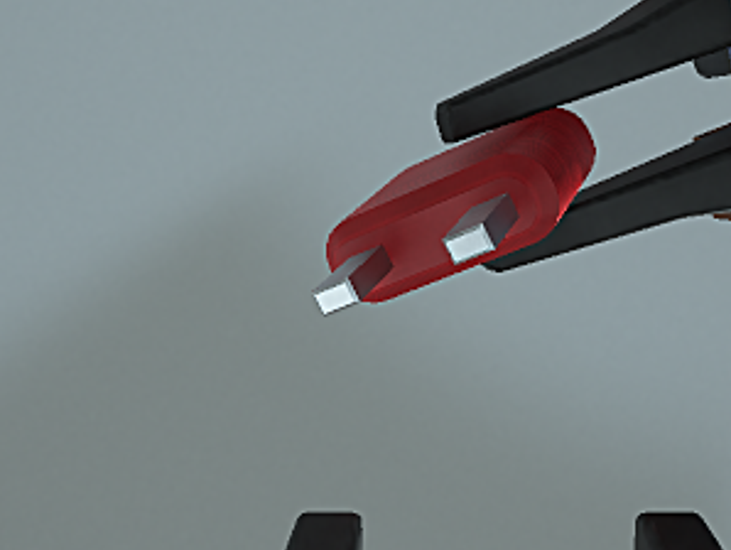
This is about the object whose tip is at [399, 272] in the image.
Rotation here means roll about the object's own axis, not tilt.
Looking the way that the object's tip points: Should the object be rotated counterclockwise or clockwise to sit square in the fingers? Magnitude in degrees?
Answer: 9 deg counterclockwise
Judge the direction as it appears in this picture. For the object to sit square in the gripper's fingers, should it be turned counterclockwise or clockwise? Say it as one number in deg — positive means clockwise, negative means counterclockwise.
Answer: 9
